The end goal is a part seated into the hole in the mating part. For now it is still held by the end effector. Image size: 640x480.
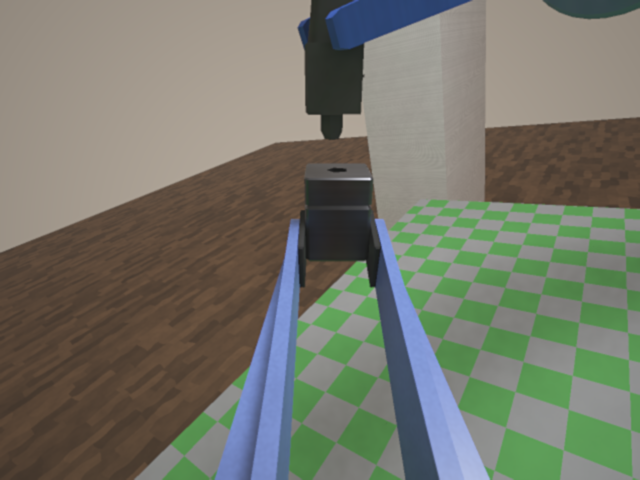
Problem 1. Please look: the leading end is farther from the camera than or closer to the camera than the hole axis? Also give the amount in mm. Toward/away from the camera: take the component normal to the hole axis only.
Closer, 3.9 mm
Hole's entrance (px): (337, 170)
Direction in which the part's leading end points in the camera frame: [0.00, 0.91, 0.42]
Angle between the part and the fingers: 70 deg
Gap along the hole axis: 8.7 mm
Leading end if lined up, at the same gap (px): (338, 136)
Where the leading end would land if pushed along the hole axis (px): (331, 173)
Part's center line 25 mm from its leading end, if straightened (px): (333, 22)
